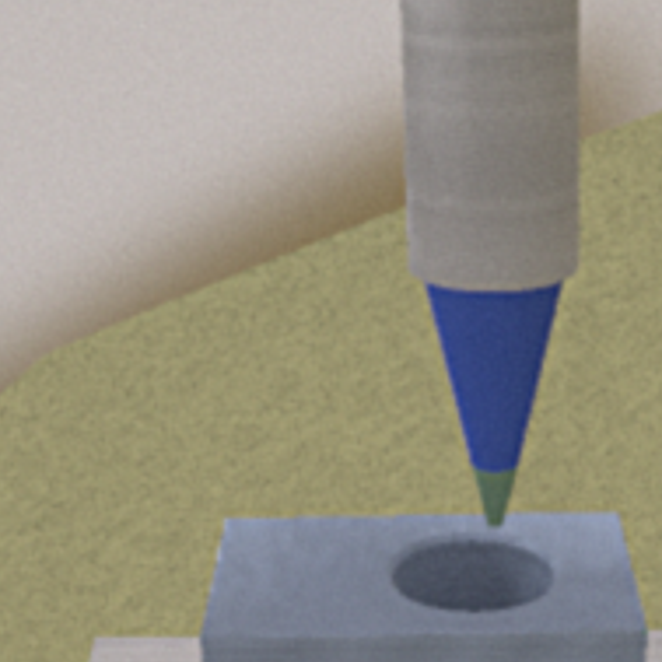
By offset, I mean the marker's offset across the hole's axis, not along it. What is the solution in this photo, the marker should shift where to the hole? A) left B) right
A
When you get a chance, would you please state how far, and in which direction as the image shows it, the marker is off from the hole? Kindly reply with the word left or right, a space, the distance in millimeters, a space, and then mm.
right 2.3 mm
